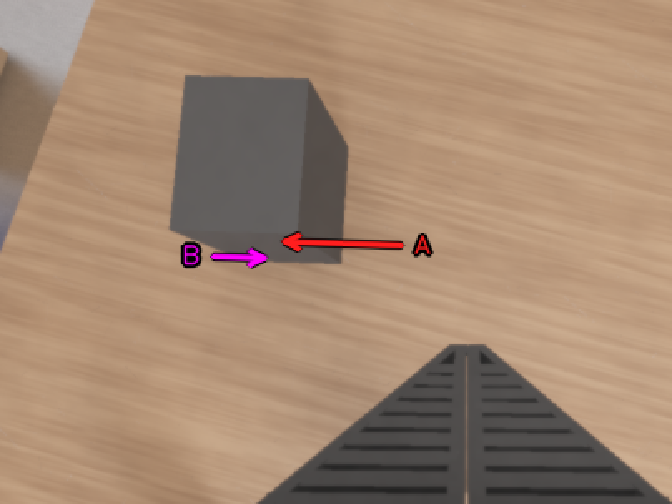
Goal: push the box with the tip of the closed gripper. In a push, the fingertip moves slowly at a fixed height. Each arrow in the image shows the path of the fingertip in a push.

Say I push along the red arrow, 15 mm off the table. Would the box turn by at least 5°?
Yes.
